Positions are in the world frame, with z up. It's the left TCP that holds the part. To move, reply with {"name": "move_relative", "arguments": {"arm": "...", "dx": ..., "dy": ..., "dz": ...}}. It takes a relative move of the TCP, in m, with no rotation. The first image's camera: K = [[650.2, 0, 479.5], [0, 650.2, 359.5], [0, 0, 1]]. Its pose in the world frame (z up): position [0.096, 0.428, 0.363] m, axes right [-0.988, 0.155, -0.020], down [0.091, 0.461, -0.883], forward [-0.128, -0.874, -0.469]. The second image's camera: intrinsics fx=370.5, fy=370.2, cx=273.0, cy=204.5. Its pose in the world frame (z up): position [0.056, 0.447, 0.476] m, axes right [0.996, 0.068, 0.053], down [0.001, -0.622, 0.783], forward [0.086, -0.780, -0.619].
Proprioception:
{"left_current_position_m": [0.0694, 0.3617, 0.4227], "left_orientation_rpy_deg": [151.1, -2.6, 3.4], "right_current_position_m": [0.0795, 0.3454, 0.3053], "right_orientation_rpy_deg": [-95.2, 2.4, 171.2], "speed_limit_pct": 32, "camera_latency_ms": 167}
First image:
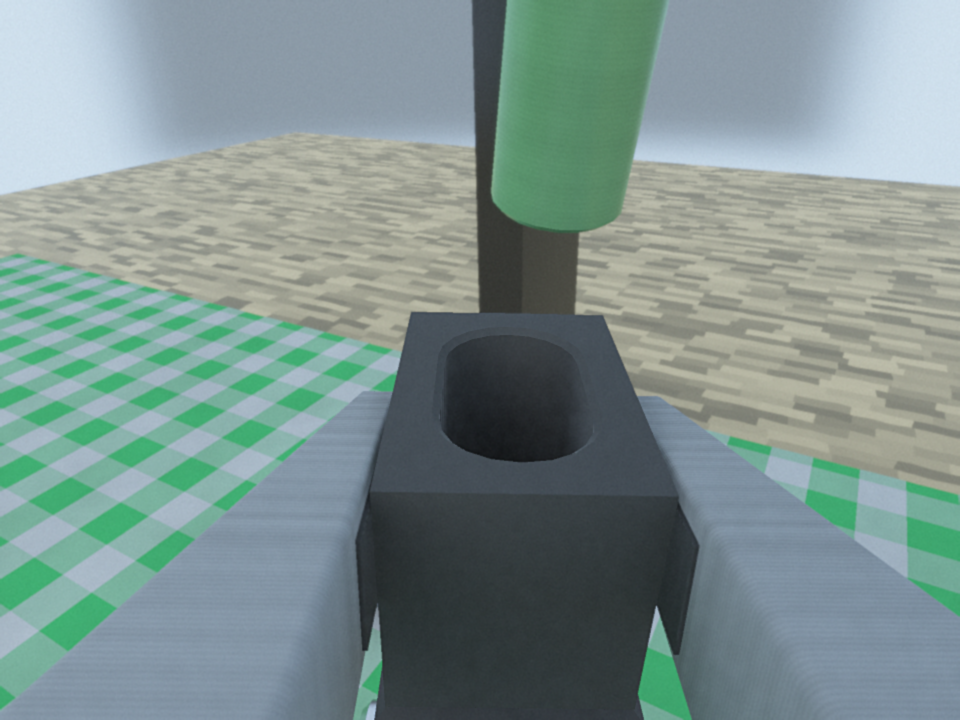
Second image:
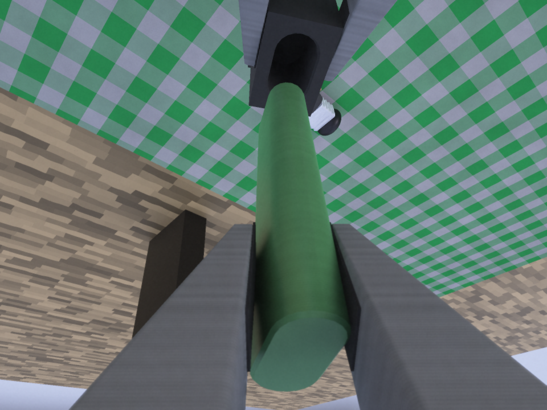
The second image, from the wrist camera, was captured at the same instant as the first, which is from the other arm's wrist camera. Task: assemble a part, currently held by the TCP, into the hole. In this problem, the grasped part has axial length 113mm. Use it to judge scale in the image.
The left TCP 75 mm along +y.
{"name": "move_relative", "arguments": {"arm": "left", "dx": 0.0000, "dy": 0.0750, "dz": 0.0000}}
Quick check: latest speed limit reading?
32%
